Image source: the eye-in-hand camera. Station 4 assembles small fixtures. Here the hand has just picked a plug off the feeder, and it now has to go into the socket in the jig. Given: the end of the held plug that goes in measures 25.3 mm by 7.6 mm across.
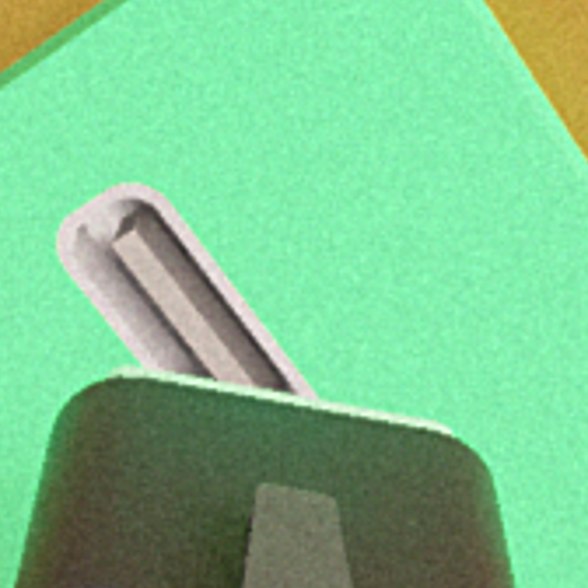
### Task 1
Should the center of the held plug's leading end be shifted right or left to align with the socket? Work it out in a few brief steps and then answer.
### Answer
Leading end at (275, 442), socket at (199, 340)
Gap along the axis ≈ 24.6 mm
Pushed straight in, it lands at (302, 302)
Its miss has a component of 91.4 px right
Scale that way ≈ 12.63 px/mm
Offset = 91.4 / 12.63 = 7.2 mm
Final answer: Left
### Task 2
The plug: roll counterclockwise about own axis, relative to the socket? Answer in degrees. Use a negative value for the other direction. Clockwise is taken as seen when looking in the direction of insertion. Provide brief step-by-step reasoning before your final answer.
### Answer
Across its leading end, its midline runs from (94, 409) to (451, 473)
Matched to the socket, that would run from (165, 300) to (378, 573)
So it's rolled about 44° counterclockwise
Final answer: 44
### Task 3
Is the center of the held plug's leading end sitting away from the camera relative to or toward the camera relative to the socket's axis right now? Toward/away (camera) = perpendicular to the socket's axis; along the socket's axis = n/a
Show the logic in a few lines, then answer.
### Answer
Leading end at (275, 442), socket at (199, 340)
Gap along the axis ≈ 24.6 mm
Pushed straight in, it lands at (302, 302)
Its miss has a component of 62.9 px toward the camera
Scale that way ≈ 11.51 px/mm
Offset = 62.9 / 11.51 = 5.5 mm
Final answer: Toward
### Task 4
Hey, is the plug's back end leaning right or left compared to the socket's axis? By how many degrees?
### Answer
Right, 4°
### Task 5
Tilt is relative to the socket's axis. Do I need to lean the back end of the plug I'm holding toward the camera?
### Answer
No.
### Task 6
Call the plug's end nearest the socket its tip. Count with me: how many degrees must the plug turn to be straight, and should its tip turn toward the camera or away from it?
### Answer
4 degrees, toward the camera.
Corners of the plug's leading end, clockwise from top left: (102, 358), (463, 425), (439, 521), (87, 459)
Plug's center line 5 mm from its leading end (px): (275, 471)
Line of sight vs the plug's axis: 24°
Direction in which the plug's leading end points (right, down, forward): [-0.07, -0.51, 0.86]
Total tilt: 6°
